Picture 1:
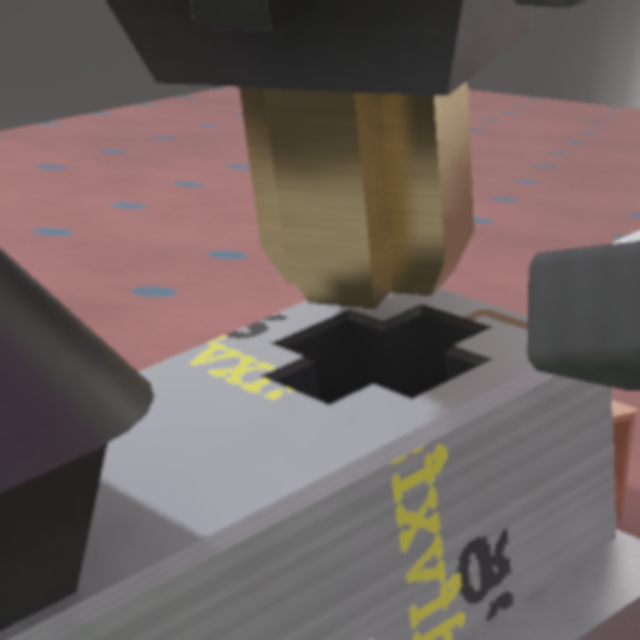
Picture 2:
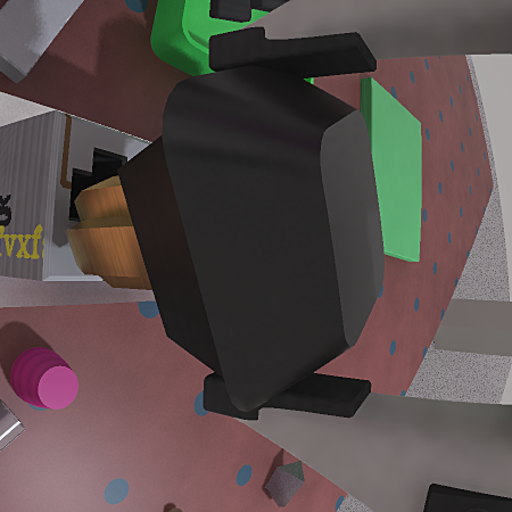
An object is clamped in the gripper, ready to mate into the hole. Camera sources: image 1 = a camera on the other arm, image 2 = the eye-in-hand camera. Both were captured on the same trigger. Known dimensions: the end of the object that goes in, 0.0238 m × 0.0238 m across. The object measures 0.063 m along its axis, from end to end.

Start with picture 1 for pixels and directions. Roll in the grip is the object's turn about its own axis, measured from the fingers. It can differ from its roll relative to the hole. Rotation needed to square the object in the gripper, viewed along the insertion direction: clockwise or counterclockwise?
Clockwise
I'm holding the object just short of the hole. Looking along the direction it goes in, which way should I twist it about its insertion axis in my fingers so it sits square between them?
Clockwise
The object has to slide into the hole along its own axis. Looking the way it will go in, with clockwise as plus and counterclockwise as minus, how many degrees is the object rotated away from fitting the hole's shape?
-27°
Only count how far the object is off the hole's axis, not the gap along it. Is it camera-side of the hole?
No.
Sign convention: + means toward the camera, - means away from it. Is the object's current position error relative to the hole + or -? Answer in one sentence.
The error is -.
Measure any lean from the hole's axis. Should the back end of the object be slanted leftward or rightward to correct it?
It should be slanted leftward.
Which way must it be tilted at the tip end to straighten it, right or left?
right
